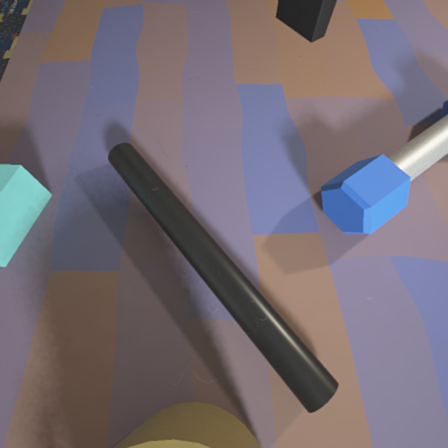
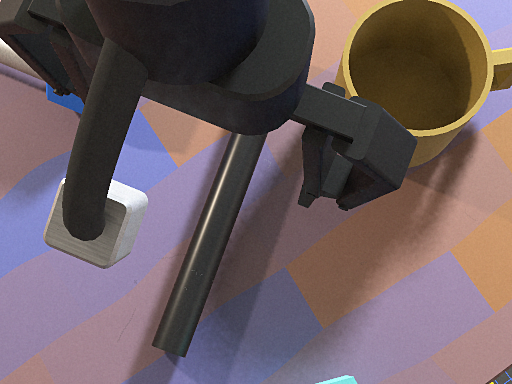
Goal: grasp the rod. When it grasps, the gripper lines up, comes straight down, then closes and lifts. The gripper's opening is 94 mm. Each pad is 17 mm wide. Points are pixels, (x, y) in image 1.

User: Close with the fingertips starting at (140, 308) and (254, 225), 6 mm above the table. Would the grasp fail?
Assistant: No.
